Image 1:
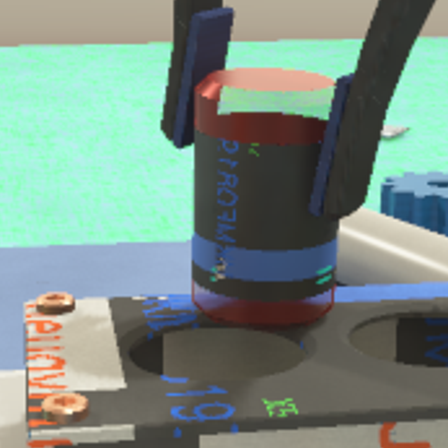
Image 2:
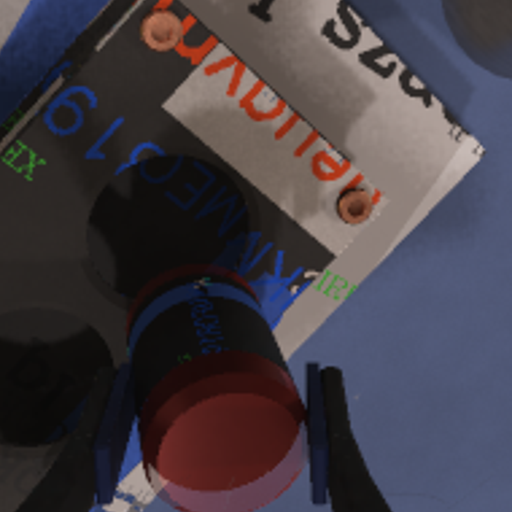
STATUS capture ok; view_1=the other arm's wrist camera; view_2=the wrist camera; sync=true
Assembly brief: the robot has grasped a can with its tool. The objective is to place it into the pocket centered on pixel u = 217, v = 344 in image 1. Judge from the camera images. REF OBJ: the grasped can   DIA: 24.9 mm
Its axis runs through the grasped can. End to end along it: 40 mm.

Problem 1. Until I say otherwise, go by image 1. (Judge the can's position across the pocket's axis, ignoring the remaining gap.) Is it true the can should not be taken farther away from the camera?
Yes
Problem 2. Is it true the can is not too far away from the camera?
No
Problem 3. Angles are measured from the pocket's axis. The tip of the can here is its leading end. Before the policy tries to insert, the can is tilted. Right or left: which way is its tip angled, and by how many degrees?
Left, 1.8 degrees
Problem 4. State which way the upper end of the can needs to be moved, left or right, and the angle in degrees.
Left, 1.8 degrees
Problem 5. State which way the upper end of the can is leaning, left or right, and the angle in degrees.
Right, 1.8 degrees
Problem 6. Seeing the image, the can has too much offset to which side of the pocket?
The right
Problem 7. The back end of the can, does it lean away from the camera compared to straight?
No
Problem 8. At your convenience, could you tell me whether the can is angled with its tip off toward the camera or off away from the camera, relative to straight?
Away
